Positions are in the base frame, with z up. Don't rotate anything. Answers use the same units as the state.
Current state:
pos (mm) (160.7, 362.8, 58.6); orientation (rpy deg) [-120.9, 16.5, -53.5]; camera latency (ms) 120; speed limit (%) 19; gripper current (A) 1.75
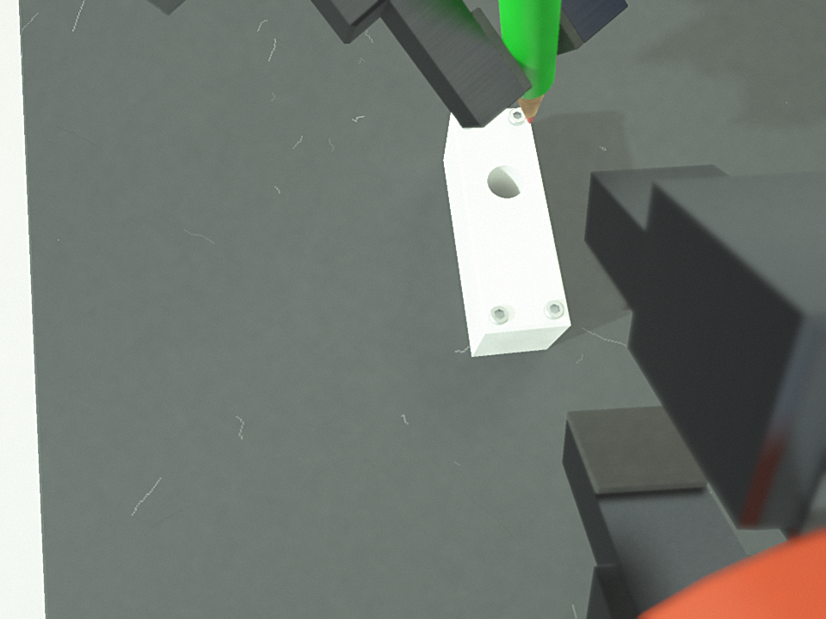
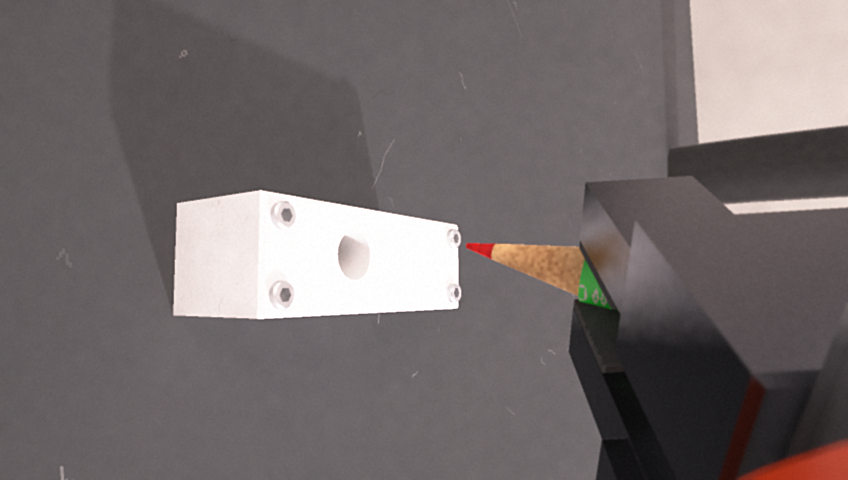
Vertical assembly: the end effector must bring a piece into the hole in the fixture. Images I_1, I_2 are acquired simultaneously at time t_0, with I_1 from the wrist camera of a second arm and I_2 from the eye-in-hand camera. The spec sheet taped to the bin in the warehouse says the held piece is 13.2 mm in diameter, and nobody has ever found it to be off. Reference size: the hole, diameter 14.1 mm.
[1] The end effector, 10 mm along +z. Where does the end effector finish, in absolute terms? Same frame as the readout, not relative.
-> (160.7, 362.8, 68.6)
